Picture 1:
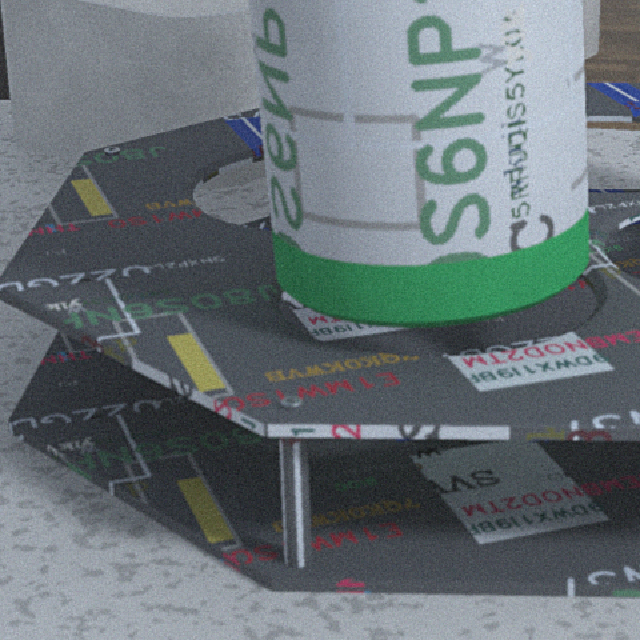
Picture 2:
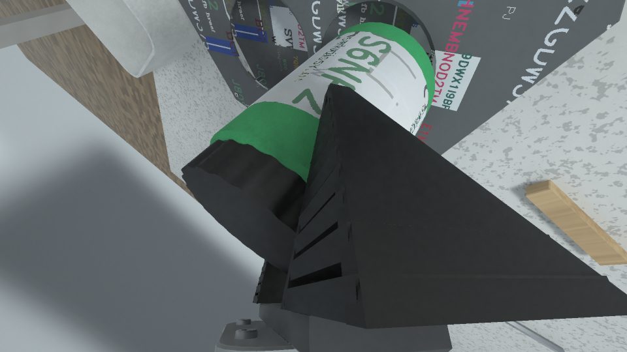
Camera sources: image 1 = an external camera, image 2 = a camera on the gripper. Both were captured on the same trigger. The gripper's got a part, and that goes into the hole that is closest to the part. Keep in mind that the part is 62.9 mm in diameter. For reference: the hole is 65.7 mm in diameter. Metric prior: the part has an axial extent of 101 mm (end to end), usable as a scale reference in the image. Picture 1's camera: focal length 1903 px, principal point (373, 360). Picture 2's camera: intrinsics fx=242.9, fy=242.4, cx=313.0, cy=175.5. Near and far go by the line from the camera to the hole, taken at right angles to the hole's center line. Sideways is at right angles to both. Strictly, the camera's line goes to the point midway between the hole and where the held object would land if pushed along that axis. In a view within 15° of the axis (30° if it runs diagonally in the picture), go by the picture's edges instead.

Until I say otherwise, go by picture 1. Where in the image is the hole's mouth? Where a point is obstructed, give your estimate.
(437, 288)
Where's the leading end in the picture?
(433, 269)
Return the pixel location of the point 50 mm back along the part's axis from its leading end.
(416, 25)
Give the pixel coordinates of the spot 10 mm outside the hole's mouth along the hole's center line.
(437, 243)
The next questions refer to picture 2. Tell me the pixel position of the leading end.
(373, 85)
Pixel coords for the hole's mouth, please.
(368, 71)
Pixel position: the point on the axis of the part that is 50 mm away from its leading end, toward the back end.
(328, 140)
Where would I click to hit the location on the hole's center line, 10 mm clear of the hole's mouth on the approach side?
(361, 79)
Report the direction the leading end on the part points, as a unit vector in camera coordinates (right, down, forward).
[0.53, -0.68, 0.51]
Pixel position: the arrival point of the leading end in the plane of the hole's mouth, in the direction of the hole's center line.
(378, 79)
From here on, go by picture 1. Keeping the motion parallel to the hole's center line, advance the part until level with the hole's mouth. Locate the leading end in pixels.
(433, 302)
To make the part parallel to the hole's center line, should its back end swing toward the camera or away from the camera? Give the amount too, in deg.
0°
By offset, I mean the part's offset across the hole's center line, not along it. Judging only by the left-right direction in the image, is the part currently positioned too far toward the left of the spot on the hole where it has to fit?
Yes
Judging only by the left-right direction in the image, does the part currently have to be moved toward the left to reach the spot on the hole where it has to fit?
No
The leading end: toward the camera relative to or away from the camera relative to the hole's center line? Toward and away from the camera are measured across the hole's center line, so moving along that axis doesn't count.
toward
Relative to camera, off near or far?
Near
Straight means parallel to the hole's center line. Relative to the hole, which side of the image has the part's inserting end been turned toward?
Right
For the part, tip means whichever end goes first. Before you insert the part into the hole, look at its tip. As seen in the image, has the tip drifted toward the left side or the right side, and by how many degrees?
The right side, 3 degrees
